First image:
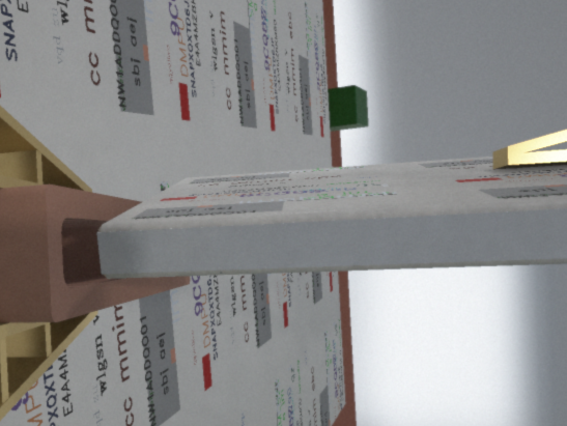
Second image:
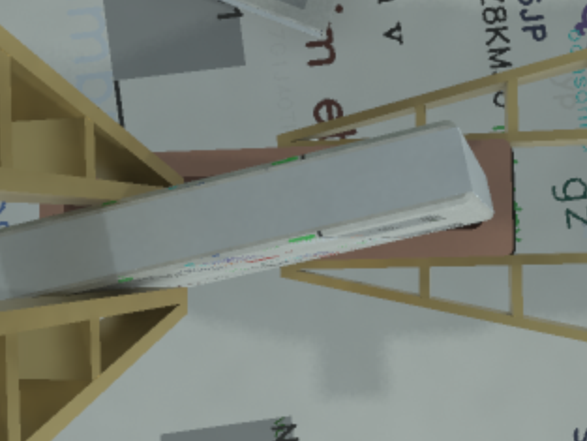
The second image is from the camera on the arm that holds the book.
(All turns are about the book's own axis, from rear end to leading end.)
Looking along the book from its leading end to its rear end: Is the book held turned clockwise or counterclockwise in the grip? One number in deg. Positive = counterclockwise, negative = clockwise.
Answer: -11
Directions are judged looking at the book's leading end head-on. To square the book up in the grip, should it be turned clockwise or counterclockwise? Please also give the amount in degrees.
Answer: Counterclockwise, 11°
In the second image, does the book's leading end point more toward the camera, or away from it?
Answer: Away
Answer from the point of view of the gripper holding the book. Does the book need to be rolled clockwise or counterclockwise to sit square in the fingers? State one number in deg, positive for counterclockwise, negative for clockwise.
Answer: -11
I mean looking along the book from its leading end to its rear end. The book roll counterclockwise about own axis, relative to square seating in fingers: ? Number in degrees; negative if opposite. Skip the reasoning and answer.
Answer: -11
